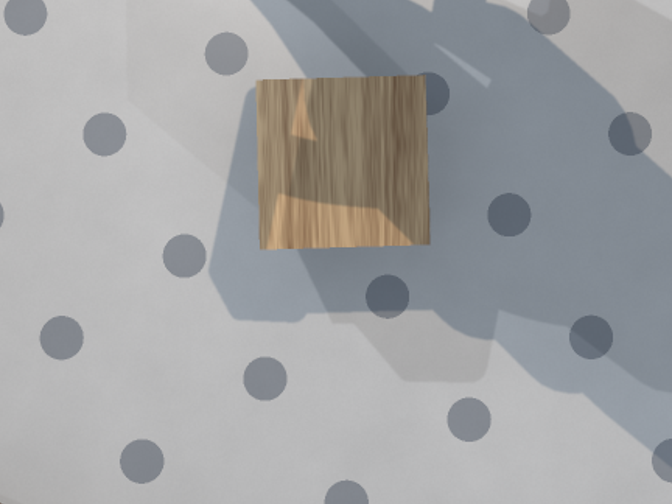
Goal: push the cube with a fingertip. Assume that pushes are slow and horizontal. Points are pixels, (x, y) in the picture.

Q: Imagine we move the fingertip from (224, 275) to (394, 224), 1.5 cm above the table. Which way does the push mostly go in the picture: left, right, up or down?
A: right

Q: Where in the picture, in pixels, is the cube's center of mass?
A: (351, 163)

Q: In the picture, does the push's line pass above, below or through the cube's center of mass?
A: Below it

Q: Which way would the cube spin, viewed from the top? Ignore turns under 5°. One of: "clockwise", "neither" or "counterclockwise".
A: counterclockwise
